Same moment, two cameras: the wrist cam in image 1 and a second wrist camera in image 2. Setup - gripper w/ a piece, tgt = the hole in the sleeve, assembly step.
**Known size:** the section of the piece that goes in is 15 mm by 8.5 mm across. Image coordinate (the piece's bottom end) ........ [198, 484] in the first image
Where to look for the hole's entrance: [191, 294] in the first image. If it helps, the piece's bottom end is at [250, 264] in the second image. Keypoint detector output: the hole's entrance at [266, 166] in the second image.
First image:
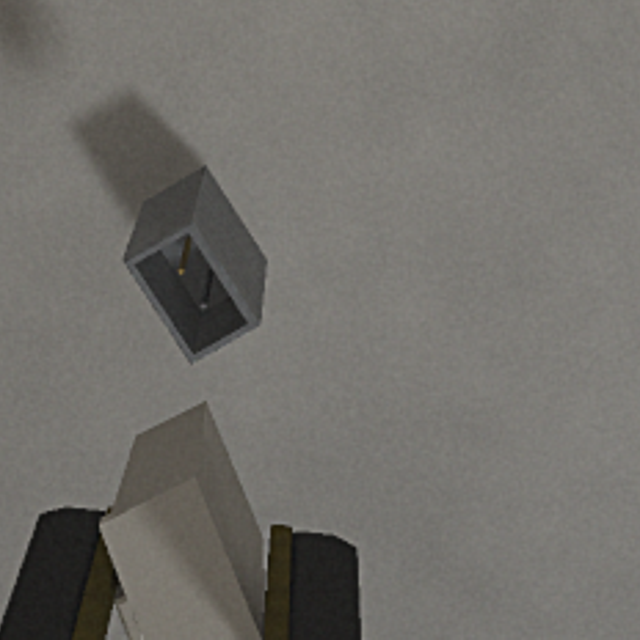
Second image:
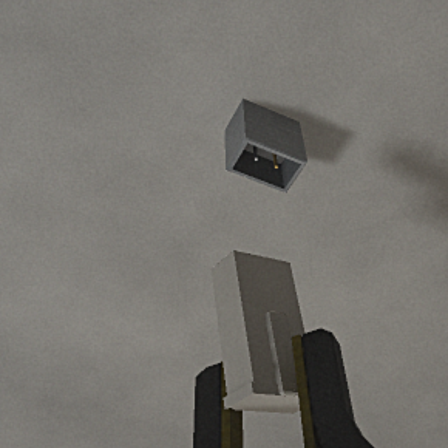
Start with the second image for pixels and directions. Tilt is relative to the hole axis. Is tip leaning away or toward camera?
toward

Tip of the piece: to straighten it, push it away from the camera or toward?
Away

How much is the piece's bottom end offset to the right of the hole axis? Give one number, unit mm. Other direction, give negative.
-5.7

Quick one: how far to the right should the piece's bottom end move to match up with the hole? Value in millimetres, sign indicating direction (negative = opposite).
5.7

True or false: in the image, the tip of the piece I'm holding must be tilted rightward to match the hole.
True

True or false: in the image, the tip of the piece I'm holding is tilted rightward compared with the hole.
False

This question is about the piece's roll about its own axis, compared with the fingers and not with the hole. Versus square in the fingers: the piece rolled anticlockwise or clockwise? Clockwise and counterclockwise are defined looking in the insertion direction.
anticlockwise

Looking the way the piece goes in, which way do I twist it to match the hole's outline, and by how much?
Counterclockwise, 7°

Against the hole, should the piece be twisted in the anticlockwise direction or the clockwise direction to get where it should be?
anticlockwise
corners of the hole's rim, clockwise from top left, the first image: [133, 264], [188, 232], [248, 323], [193, 355]
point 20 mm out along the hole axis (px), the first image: [172, 375]
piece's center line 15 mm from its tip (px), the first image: [192, 536]
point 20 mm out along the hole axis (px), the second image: [272, 216]
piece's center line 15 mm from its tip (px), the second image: [262, 332]
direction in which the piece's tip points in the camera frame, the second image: [-0.12, -0.77, 0.62]
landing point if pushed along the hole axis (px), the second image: [244, 166]
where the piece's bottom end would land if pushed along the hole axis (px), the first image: [225, 315]
